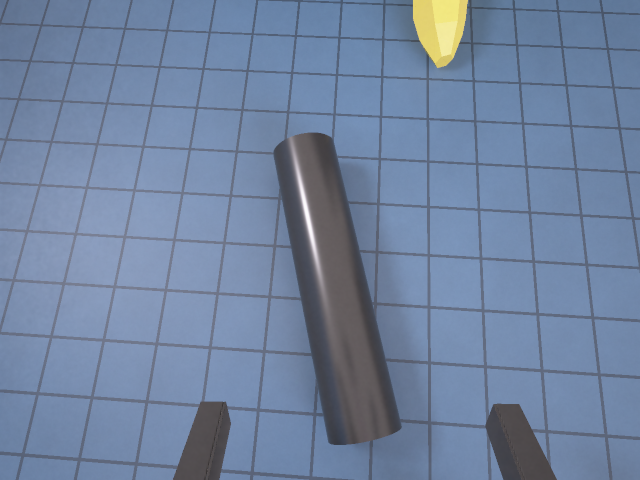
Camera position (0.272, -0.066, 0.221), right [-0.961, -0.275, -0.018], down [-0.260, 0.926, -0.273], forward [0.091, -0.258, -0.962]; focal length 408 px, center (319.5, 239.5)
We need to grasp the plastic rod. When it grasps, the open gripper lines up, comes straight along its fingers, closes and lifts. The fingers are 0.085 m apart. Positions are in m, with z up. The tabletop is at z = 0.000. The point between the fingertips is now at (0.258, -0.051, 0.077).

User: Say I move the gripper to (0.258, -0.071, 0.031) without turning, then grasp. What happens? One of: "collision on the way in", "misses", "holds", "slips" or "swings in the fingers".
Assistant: slips

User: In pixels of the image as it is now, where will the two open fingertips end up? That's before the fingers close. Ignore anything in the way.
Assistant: (267, 351) and (458, 352)

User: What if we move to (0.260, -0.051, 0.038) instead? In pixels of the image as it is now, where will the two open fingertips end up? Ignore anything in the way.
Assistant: (245, 398) and (448, 400)

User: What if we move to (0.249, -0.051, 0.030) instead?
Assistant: (272, 404) and (467, 405)

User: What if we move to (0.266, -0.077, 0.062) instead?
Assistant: (239, 330) and (464, 331)

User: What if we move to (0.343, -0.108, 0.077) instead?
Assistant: (70, 193) and (291, 192)
